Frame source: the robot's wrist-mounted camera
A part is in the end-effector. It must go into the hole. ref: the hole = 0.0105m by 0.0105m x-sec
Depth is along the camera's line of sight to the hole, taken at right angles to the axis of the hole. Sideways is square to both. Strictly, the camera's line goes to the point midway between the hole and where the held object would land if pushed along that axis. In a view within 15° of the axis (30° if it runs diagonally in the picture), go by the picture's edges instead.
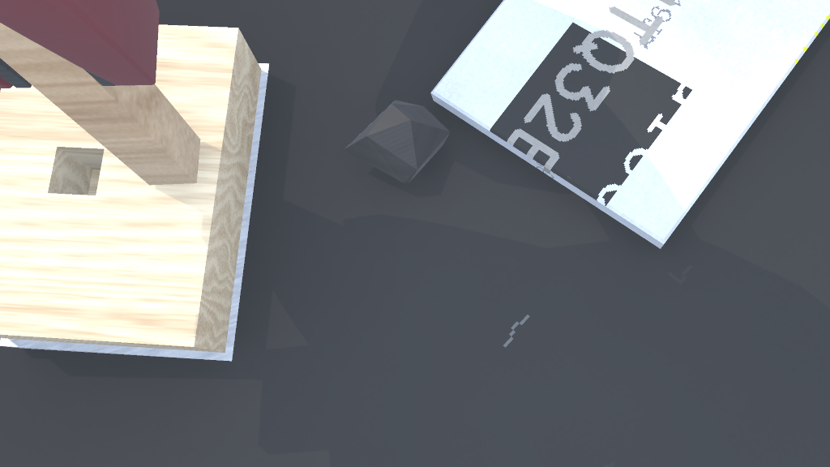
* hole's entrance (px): (76, 170)
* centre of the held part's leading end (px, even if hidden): (176, 163)
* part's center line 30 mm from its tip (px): (106, 92)
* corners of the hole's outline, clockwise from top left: (56, 146), (104, 148), (95, 195), (47, 193)
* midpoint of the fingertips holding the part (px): (70, 52)
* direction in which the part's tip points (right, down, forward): [0.05, 0.30, 0.95]
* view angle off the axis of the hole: 34°
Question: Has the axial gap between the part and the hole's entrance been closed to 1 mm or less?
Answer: yes
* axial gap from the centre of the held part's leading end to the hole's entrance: 0.5 mm
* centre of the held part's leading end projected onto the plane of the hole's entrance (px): (177, 164)
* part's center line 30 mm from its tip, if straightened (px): (108, 103)
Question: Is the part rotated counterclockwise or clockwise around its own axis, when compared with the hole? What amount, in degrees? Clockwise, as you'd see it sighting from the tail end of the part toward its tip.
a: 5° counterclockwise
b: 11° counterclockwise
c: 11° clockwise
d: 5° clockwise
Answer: a
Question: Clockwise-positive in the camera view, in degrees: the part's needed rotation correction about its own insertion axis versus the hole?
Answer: 5°
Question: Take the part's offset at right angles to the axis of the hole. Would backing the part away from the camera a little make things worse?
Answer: No
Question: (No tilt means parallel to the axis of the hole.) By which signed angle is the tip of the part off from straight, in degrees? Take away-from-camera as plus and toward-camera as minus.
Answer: -3°
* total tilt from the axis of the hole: 4°
